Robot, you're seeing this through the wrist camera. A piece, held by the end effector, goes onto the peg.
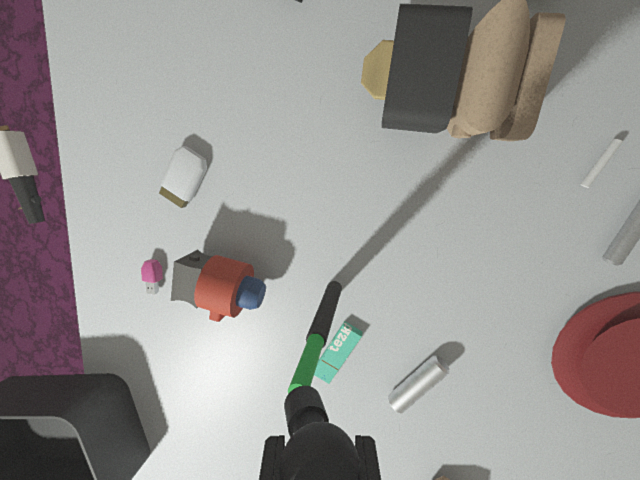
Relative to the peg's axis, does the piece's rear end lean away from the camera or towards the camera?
towards

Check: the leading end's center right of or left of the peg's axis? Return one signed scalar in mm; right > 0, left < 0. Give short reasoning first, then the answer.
Leading end at (302, 402), peg at (297, 392)
Gap along the axis ≈ 5.0 mm
Pushed straight on, it lands at (305, 394)
Its miss has a component of 7.7 px right
Scale that way ≈ 2.29 px/mm
Offset = 7.7 / 2.29 = 3.4 mm
=> +3.4

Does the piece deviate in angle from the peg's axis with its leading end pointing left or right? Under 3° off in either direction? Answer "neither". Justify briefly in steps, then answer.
Leading end at (302, 402)
30 mm back along its center line: (317, 457)
If it were straight, that would be at (281, 469)
The difference has a component of 30.3 px right
At about 3.05 px/mm, that's 30.3 / 3.05 = 9.9 mm
Its rear end leans asin(9.9 / 30) = 19° that way, so its leading end points left
=> left

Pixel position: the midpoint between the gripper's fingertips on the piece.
(320, 438)

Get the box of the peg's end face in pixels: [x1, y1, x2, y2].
[287, 383, 308, 401]

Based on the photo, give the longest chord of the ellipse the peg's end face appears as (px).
21 px

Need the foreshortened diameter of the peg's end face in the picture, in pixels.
17 px

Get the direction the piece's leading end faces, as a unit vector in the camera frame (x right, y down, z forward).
[-0.22, -0.10, 0.97]

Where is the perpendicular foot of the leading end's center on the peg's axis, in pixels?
(294, 401)
